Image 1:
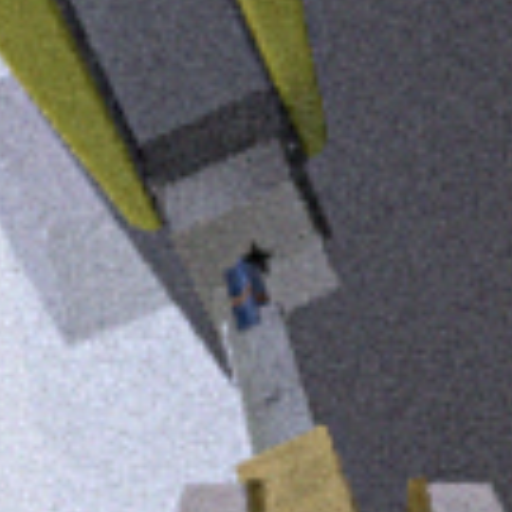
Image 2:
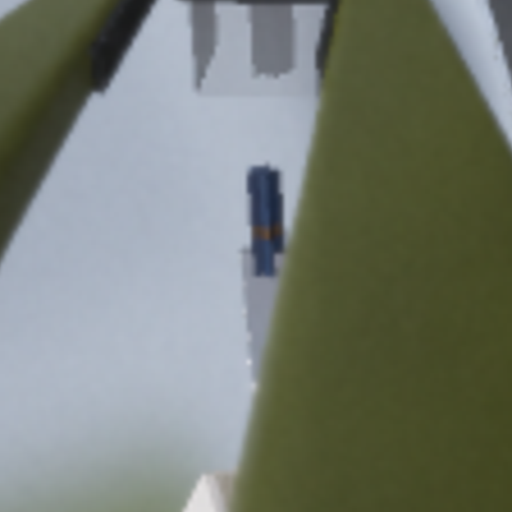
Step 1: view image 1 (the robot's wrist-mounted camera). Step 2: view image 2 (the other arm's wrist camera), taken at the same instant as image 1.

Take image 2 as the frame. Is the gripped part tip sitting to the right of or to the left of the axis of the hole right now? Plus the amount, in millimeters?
Left, 2.0 mm
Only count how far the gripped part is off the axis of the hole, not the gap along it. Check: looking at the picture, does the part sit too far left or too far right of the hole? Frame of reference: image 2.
Too far left
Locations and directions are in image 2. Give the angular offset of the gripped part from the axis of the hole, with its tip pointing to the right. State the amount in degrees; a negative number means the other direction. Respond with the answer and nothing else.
0
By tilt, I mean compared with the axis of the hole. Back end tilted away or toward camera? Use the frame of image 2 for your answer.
toward
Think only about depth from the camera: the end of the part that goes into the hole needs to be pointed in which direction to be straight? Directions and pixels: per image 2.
Toward the camera
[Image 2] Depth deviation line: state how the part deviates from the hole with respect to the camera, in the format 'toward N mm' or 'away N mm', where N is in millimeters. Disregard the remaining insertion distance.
toward 5.8 mm
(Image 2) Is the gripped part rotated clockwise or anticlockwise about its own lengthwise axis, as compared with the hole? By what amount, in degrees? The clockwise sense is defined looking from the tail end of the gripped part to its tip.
Can't tell exactly from this view: somewhere between 9° clockwise and 27° anticlockwise. I'd look again from closer, or from another side.
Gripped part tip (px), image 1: (241, 272)
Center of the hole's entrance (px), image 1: (256, 261)
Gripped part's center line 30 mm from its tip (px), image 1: (281, 426)
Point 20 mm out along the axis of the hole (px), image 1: (283, 361)
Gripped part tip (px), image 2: (262, 169)
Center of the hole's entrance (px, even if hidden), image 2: (273, 70)
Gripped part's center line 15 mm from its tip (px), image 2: (270, 279)
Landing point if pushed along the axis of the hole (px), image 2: (257, 90)
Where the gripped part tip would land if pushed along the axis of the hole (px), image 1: (229, 225)
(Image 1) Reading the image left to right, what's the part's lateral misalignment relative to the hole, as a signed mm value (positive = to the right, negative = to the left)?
-2.0 mm
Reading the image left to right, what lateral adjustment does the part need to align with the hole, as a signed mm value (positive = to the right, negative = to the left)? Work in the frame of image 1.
+2.0 mm
